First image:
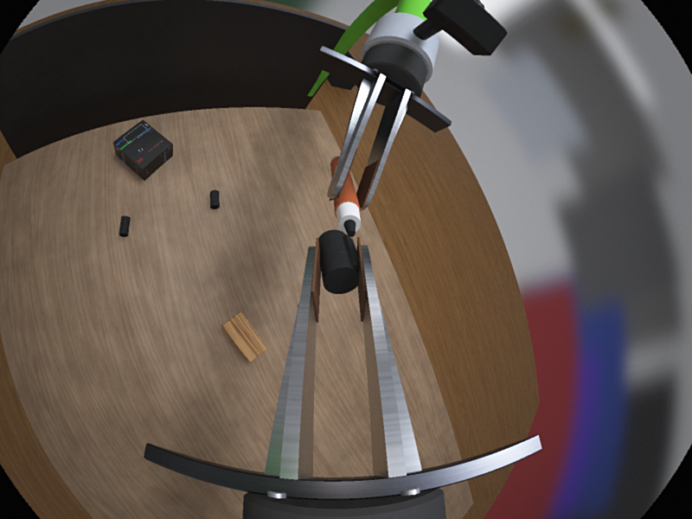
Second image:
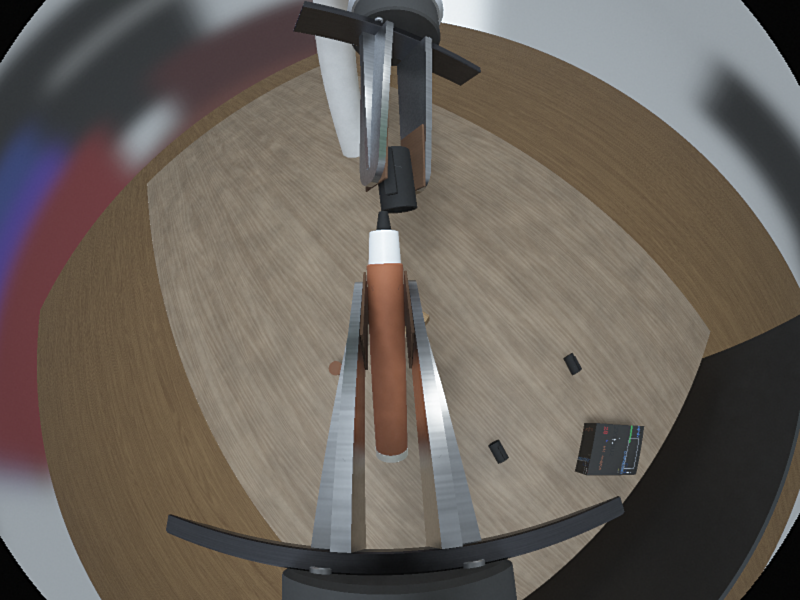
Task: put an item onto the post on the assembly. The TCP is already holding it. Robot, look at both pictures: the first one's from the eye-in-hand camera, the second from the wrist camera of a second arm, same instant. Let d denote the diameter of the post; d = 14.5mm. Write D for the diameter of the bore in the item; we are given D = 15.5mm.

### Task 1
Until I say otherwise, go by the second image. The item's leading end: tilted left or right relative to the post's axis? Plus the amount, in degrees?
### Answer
Right, 5 deg
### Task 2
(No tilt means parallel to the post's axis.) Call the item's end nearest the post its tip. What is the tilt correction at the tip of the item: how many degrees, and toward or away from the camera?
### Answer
3° toward the camera
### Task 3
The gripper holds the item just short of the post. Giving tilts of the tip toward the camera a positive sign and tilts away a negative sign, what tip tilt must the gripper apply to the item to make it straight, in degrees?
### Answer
+3°
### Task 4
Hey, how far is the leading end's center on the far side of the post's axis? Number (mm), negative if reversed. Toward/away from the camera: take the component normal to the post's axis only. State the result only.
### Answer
+8.2
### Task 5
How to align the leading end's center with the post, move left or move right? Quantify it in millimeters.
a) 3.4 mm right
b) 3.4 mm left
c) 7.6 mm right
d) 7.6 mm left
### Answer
d
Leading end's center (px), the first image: (332, 242)
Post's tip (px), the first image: (351, 233)
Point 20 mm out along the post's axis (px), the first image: (355, 257)
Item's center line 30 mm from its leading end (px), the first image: (341, 281)
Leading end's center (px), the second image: (399, 210)
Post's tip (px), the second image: (383, 212)
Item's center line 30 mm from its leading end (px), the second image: (392, 153)
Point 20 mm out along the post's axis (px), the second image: (382, 171)
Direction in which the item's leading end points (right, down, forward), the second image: [0.12, 0.98, 0.13]
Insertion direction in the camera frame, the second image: [0.03, 1.00, 0.08]
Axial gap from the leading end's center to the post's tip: 2.6 mm
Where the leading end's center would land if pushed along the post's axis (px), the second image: (399, 215)
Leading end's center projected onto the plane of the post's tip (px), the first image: (332, 239)
